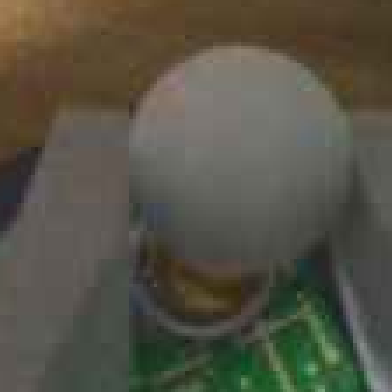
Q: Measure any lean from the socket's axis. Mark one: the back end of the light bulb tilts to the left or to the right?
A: right

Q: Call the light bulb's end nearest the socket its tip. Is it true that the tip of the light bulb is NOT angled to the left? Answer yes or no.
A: no

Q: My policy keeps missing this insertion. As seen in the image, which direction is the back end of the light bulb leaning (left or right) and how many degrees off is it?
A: Right, 3.0 degrees

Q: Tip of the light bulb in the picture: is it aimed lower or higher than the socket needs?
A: lower

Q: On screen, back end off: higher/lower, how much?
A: Higher, 11.5°
